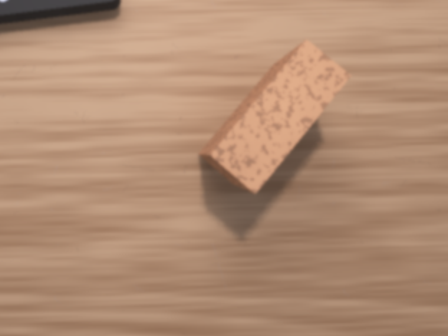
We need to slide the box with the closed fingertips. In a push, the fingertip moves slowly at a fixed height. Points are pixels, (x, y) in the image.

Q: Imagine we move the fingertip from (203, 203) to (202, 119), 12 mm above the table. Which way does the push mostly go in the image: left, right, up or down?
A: up

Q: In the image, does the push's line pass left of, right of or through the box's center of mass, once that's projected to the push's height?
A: Left of it

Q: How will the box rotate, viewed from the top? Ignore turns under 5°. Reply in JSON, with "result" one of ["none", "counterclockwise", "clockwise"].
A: {"result": "clockwise"}
